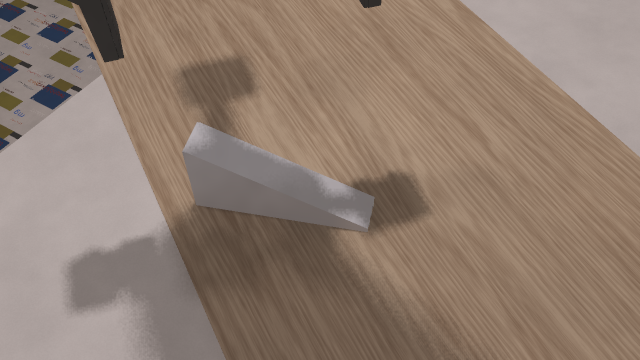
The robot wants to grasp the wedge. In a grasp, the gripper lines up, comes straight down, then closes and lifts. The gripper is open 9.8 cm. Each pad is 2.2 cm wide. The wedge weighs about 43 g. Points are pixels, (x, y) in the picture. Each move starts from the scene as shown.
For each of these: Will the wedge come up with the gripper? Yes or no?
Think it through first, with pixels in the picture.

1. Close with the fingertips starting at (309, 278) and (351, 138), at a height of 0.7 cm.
Way in: clear.
The fingers overlap it by 0.9 cm from their tips.
Width at the pads: 2.2 cm
Once gripped, the pads press on it head-on.
Weight: about 43 g
Center of mass: (258, 181), 3.9 cm horizontally from the middle of where it's gripped
The pads can hold that.
Answer: Yes

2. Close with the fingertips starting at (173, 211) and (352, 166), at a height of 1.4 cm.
Way in: clear.
The fingers overlap it by 2.8 cm from their tips.
They meet a corner or a slope.
That's too steep for friction to hold.
Answer: No
